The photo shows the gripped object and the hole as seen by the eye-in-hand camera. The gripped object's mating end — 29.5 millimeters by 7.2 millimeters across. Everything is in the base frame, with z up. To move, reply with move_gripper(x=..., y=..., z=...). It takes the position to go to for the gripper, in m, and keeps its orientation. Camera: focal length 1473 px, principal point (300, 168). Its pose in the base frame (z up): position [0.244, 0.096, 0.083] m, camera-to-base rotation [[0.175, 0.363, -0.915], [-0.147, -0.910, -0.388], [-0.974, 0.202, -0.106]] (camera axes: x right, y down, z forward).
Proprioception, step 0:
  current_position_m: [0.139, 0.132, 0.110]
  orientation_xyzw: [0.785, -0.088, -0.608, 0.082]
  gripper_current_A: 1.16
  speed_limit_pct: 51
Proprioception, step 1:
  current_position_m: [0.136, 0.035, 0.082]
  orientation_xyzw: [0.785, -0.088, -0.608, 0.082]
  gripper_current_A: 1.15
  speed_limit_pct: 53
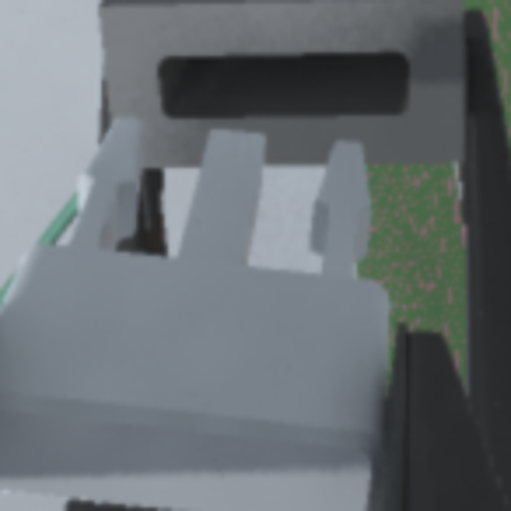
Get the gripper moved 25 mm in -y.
move_gripper(x=0.136, y=0.010, z=0.082)

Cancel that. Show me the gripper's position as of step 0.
[0.139, 0.132, 0.110]
